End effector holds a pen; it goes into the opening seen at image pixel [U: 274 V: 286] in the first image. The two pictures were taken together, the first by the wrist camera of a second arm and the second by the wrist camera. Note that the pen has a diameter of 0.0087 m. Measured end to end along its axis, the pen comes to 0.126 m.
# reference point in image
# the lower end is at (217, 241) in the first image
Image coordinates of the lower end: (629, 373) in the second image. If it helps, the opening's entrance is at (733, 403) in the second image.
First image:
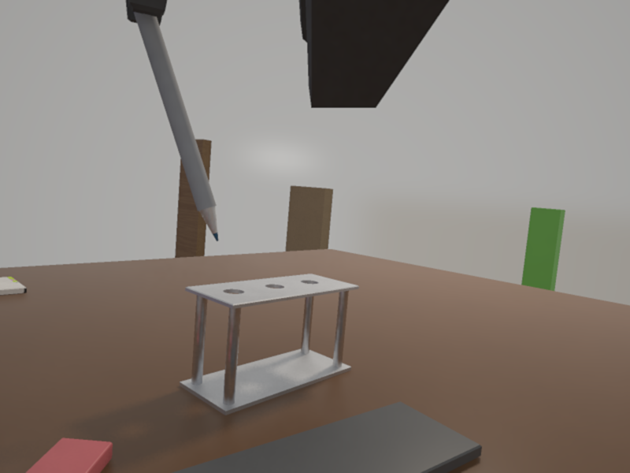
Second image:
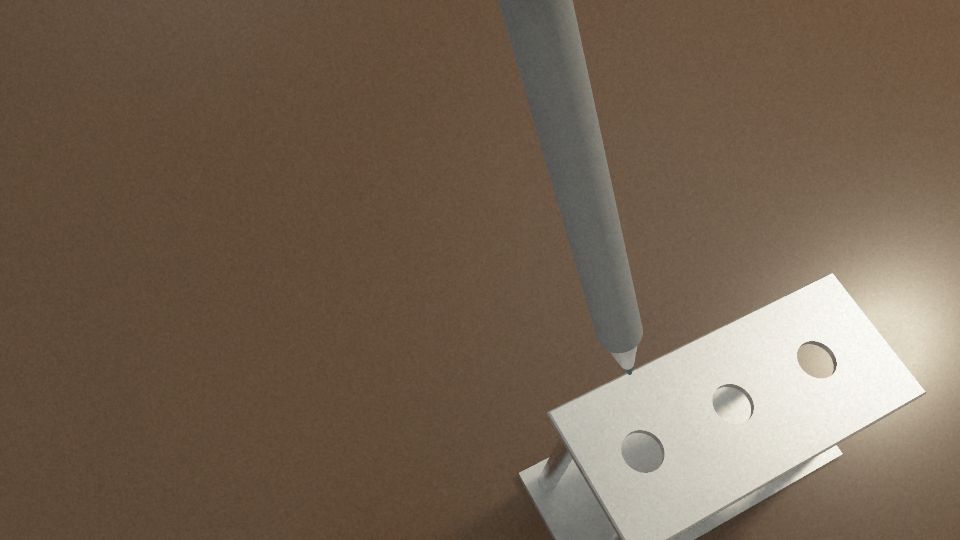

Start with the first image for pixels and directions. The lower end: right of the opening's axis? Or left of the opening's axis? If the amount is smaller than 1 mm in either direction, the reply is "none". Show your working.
Lower end at (217, 241), opening at (274, 286)
Gap along the axis ≈ 21.4 mm
Pushed straight in, it lands at (214, 286)
Its miss has a component of 59.8 px left
Scale that way ≈ 2.12 px/mm
Offset = 59.8 / 2.12 = 28.2 mm
So: left
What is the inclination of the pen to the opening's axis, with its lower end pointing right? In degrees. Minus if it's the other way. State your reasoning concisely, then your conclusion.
Lower end at (217, 241)
50 mm back along its center line: (183, 135)
If it were straight, that would be at (224, 131)
The difference has a component of 41.3 px left
At about 2.28 px/mm, that's 41.3 / 2.28 = 18.1 mm
Its top leans asin(18.1 / 50) = 21° that way, so its lower end points right
So: 21
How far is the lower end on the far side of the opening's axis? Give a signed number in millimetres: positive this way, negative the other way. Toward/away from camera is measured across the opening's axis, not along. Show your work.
The first image: lower end at (217, 241), opening at (274, 286)
The second image: lower end at (629, 373), opening at (733, 403)
Let g be the gap along the axis, d the offset away from the first image's camera, and s the offset to the right in the first image
s ≈ -28.3 mm
In the first image it looks 18.8 mm out along the axis: 0.98 g + 0.21 d + 0.01 s = 18.8
In the second image it looks -9.2 mm out along the axis: 0.5 g + 0.72 d + 0.49 s = -9.2
Solving: g = 21.2 mm, d = -8.3 mm
So: -8.3
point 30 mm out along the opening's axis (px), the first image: (279, 225)
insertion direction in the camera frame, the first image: [-0.08, 0.99, 0.09]
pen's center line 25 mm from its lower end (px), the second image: (612, 306)
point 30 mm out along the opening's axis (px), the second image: (784, 348)
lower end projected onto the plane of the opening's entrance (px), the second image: (606, 411)
